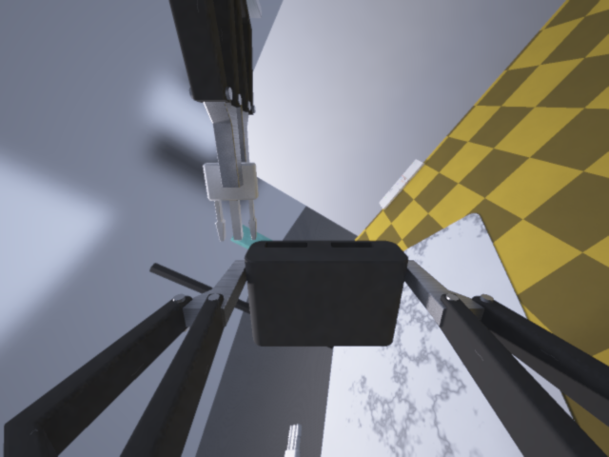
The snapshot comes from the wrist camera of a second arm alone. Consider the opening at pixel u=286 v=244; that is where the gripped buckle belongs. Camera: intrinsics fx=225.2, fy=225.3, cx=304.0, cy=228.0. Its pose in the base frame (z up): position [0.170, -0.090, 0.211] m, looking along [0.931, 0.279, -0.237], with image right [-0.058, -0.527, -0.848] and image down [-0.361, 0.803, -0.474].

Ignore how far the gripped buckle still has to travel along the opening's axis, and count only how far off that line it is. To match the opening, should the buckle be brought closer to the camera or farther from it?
Closer
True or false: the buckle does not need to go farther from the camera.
True
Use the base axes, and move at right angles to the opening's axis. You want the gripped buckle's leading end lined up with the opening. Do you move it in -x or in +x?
-x
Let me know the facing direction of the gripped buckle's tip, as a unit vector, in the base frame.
[0.00, 0.85, -0.53]
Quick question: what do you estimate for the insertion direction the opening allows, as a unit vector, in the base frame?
[0.00, 0.85, -0.53]
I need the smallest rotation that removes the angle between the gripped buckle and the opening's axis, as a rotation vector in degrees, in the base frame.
[0, 0, 0]
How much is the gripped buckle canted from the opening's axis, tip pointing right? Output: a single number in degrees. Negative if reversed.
0
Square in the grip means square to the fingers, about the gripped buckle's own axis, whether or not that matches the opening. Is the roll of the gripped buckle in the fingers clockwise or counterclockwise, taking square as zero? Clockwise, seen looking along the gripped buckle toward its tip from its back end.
Counterclockwise
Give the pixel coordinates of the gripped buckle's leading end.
(238, 238)
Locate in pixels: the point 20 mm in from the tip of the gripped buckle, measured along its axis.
(235, 209)
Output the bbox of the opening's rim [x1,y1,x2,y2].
[263, 242, 307, 247]
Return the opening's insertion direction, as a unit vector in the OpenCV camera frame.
[0.00, 0.93, 0.36]
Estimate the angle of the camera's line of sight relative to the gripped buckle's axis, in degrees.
67 deg
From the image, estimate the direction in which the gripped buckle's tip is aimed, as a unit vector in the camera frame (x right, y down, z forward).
[0.00, 0.93, 0.36]
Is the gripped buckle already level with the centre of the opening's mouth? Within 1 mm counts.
Yes
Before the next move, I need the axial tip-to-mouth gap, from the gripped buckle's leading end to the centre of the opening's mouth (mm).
0.2 mm
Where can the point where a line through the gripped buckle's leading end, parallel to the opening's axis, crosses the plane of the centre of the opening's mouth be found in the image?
(238, 238)
